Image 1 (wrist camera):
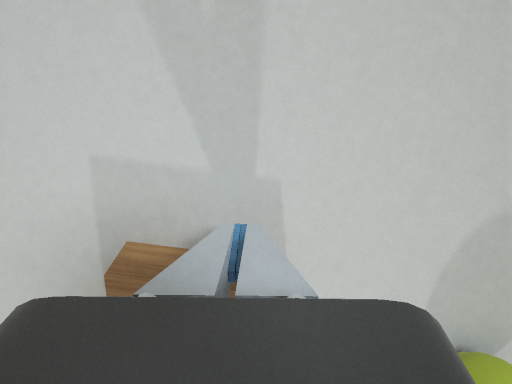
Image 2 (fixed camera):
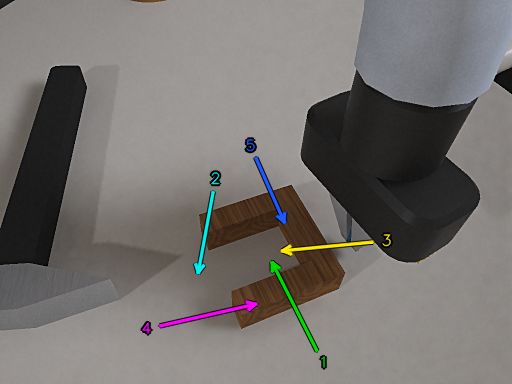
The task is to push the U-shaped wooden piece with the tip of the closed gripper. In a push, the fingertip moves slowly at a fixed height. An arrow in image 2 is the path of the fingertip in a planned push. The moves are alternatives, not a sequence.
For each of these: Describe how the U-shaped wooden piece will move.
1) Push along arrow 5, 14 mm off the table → It slides, and turns clockwise by about 10° (seen from above).
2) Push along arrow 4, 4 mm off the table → It slides, and turns counterclockwise by about 15° (seen from above).
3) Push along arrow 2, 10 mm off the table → It slides, and turns counterclockwise by about 40° (seen from above).
